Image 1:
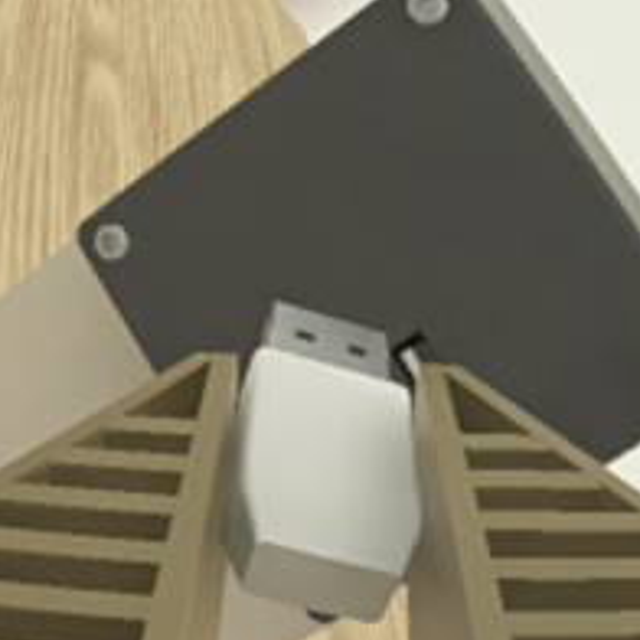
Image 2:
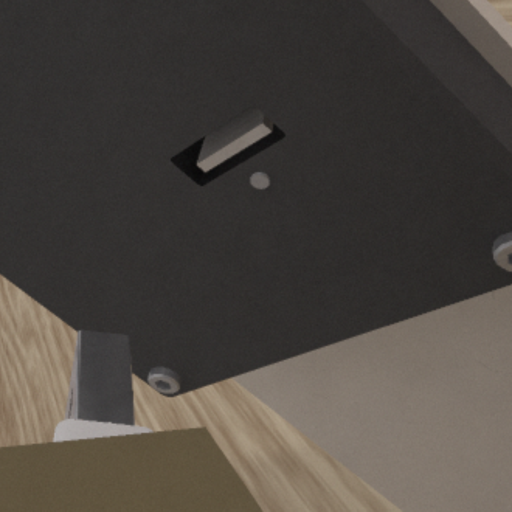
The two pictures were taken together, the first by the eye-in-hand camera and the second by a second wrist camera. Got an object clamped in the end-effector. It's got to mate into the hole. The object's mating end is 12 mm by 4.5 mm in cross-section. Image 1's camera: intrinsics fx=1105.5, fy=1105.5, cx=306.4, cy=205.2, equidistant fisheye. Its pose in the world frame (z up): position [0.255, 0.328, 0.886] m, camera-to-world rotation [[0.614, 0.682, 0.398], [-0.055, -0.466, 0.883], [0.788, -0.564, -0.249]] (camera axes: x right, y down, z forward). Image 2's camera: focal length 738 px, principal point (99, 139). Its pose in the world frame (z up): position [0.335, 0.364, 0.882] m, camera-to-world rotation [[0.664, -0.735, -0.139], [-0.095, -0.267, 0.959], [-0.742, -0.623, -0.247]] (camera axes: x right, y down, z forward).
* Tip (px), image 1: (324, 335)
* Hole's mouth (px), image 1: (431, 381)
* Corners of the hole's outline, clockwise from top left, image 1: (388, 350), (420, 328), (475, 412), (442, 433)
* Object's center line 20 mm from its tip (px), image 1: (322, 444)
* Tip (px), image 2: (94, 387)
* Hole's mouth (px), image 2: (225, 148)
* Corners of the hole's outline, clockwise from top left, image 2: (168, 159), (253, 104), (287, 135), (200, 187)
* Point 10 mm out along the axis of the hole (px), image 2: (206, 217)
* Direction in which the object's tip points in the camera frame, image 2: [0.00, -0.36, 0.93]
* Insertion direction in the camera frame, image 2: [0.30, -0.64, 0.71]
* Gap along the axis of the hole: 25 mm
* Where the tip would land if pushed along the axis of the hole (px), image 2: (162, 191)
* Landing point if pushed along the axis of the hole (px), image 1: (383, 313)
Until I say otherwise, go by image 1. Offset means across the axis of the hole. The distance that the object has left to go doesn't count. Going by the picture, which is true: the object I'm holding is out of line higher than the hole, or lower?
higher
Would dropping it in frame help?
Yes
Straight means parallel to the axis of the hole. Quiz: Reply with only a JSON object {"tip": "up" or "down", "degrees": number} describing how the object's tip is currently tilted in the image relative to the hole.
{"tip": "up", "degrees": 22}
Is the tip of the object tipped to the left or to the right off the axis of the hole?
Left
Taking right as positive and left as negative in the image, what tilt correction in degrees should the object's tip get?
15°
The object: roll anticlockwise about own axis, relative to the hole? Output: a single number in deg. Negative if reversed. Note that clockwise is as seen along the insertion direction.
34
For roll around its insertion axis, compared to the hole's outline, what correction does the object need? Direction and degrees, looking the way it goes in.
Clockwise 34°
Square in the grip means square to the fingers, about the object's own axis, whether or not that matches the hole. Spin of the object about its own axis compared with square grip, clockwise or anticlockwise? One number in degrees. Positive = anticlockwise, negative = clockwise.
-15
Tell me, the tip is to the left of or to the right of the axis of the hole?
Left
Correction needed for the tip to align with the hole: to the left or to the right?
Right
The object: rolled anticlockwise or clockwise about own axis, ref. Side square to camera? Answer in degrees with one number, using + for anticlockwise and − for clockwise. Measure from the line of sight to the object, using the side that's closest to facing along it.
-17
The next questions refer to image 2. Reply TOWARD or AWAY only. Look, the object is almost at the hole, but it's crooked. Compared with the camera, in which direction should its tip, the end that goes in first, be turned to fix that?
TOWARD
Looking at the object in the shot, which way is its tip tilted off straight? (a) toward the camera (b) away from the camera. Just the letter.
b
